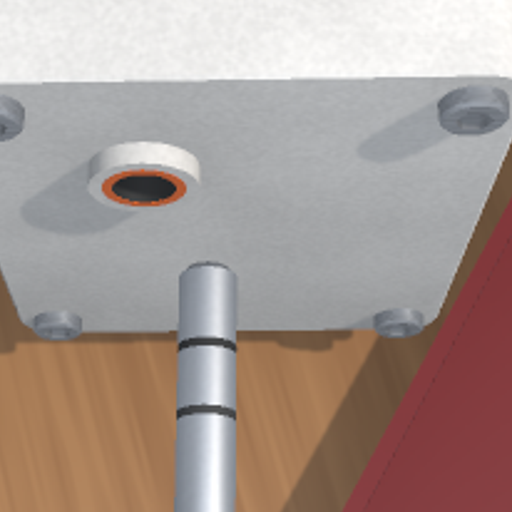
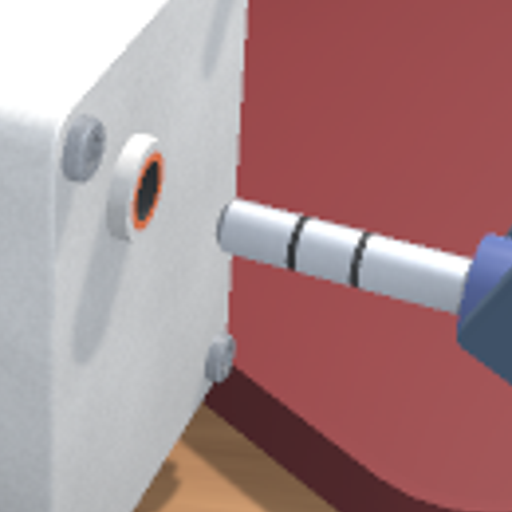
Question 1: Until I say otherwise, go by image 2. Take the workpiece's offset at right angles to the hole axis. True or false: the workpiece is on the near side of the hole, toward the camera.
False
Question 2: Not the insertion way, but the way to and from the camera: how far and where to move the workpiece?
9 mm closer to the camera
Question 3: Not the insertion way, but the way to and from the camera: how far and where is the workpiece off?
9 mm too far from the camera
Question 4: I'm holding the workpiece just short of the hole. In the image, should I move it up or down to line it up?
up
